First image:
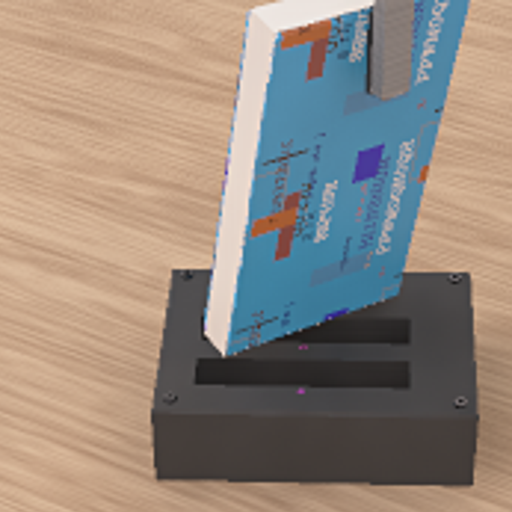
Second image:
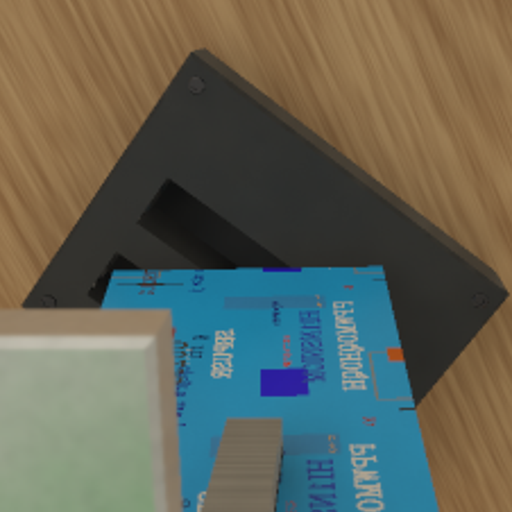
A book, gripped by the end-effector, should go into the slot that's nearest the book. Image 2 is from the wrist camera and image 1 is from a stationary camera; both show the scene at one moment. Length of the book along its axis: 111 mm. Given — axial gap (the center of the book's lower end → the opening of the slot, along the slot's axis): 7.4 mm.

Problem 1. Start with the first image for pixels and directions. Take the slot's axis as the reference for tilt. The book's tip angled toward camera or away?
away

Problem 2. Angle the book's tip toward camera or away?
toward

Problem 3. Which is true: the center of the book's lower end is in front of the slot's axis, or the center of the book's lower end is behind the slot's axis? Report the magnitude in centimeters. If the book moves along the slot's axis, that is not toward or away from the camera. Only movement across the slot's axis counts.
In front, 0.25 cm

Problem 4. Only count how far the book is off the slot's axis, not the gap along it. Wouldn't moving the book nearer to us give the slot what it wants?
No

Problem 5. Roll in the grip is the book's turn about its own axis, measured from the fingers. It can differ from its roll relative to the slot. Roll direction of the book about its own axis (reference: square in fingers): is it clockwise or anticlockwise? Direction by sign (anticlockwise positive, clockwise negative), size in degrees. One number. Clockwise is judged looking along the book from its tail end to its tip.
0

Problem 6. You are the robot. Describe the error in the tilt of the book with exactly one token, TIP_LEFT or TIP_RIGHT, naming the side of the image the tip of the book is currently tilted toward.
TIP_LEFT

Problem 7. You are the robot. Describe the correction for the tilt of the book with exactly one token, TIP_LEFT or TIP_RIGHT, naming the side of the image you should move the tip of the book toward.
TIP_RIGHT

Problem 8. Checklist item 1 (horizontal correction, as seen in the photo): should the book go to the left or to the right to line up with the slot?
Right

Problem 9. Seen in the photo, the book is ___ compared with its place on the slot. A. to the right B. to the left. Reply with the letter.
B

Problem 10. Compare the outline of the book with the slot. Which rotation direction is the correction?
Clockwise

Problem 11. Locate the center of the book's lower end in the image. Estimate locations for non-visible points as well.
(301, 314)

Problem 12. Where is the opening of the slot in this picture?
(304, 329)

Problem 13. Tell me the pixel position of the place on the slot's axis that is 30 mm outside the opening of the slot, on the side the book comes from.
(305, 247)

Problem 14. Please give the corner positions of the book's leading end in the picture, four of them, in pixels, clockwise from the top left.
(206, 333), (373, 274), (394, 296), (226, 356)

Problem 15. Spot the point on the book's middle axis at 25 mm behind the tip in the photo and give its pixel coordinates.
(314, 250)

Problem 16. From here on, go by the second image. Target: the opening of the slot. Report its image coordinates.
(260, 278)

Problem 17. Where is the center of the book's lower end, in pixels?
(249, 291)

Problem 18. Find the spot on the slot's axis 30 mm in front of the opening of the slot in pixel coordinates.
(251, 309)

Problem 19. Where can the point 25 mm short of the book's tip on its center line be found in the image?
(247, 336)

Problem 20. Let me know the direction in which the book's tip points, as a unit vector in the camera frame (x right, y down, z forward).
[-0.06, -0.50, 0.87]

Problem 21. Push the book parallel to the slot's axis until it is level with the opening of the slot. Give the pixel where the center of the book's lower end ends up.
(252, 284)

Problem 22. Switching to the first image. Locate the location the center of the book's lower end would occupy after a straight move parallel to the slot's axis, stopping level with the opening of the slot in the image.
(301, 334)

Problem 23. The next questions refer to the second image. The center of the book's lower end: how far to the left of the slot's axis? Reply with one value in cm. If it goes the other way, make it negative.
0.22

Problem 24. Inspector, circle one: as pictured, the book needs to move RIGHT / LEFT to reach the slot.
Right
